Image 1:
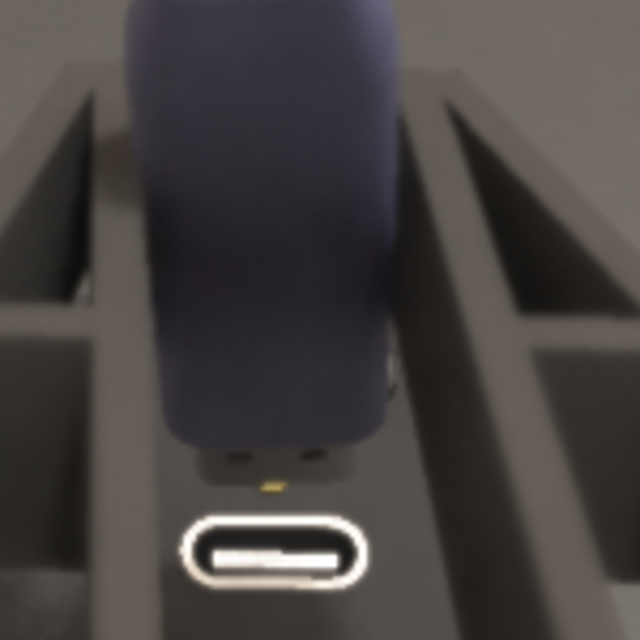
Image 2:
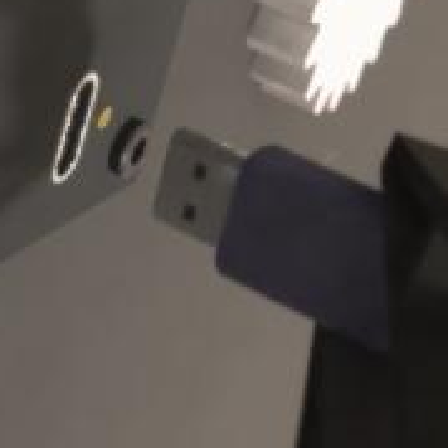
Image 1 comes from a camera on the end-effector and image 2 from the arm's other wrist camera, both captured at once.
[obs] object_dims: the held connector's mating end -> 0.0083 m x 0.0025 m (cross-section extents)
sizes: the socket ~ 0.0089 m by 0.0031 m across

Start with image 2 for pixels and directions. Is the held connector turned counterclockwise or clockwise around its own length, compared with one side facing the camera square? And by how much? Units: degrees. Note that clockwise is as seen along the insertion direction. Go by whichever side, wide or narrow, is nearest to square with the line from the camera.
Counterclockwise, 27°

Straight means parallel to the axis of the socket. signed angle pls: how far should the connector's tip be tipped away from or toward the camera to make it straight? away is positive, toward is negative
-5°

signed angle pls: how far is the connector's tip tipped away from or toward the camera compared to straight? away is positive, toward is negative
+5°
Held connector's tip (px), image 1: (276, 463)
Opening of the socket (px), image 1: (274, 552)
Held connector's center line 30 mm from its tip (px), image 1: (263, 114)
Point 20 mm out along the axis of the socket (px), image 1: (277, 330)
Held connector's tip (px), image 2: (167, 172)
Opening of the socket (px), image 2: (75, 128)
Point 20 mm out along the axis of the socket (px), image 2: (292, 226)
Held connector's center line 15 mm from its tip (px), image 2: (332, 248)
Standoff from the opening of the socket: 8.9 mm
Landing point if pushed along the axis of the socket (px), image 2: (73, 129)
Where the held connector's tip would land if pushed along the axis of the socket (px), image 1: (274, 556)

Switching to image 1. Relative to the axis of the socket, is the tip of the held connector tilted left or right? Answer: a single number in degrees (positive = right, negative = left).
1
